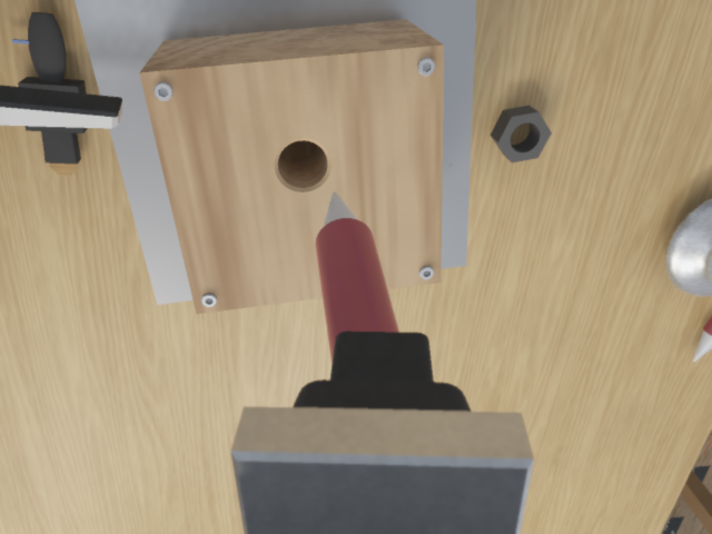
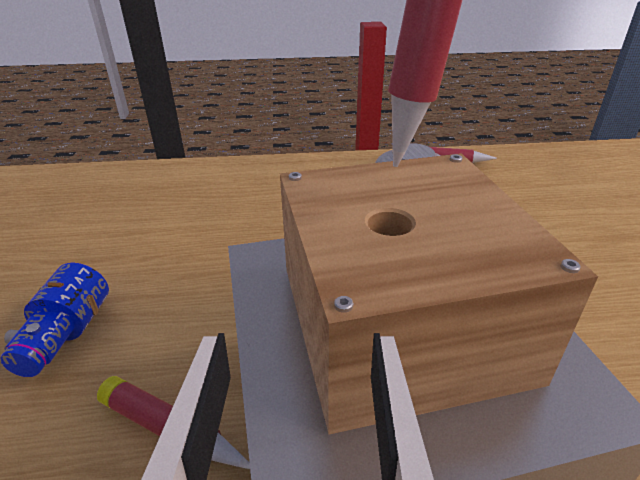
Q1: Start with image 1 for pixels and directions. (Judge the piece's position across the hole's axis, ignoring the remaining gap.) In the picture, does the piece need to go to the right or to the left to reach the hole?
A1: It needs to go to the left.
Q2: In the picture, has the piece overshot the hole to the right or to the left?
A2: It has overshot to the right.
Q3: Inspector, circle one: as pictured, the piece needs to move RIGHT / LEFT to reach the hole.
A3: Left
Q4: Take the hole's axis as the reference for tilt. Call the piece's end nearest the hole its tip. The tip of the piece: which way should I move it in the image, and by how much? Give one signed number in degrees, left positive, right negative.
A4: 2°
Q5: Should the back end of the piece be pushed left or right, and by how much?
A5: Right, 2°
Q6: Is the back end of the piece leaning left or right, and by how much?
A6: Left, 2°
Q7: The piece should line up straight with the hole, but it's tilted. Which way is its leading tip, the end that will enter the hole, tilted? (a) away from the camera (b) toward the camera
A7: b
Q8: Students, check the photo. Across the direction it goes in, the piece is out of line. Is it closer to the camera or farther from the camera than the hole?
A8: Farther
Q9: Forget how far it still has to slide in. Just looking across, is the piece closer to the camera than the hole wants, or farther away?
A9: farther away
